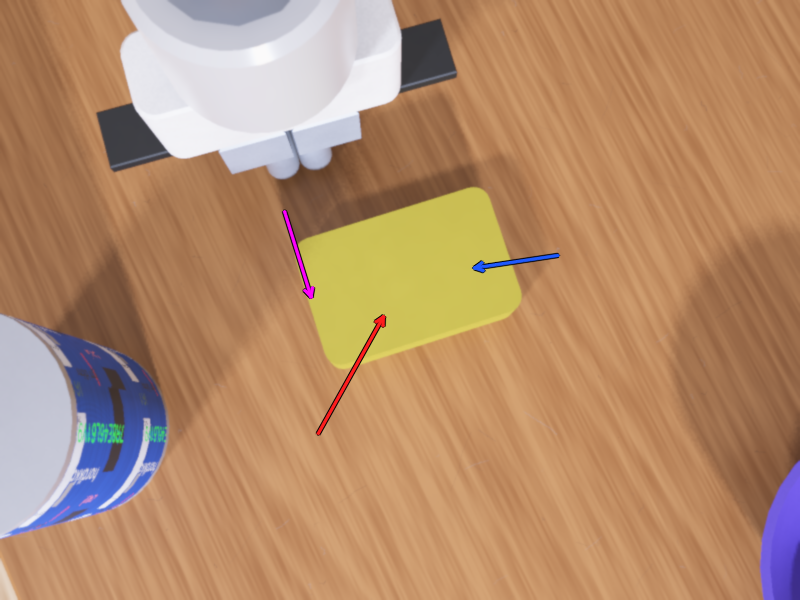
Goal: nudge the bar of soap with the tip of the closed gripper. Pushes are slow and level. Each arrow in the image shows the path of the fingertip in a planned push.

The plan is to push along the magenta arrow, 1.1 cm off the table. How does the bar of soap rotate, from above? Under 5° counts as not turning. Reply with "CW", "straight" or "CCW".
CCW
